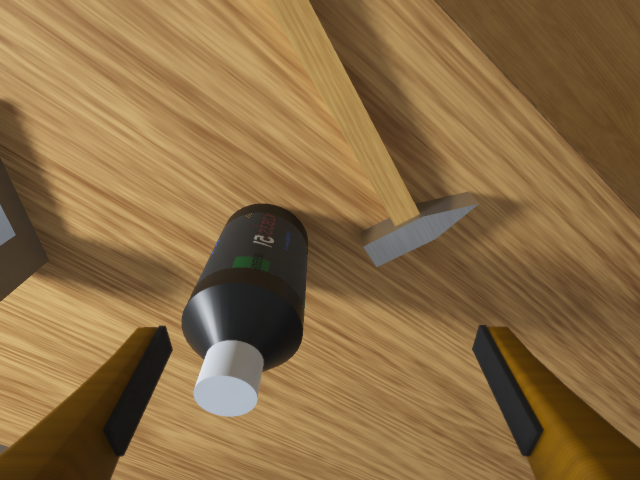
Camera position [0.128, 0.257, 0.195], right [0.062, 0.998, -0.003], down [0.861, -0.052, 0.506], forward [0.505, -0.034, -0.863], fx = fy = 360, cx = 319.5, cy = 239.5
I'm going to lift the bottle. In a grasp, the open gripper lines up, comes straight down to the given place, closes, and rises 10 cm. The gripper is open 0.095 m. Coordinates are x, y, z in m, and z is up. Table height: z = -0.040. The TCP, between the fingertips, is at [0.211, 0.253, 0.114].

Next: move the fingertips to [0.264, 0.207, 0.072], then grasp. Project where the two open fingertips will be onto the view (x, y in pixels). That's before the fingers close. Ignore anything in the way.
[139, 356] and [332, 356]

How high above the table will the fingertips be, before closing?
0.112 m

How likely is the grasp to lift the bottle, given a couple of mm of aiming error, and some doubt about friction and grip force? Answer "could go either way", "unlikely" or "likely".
likely

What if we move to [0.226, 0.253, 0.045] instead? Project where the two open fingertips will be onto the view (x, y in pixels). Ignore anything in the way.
[228, 258] and [419, 257]
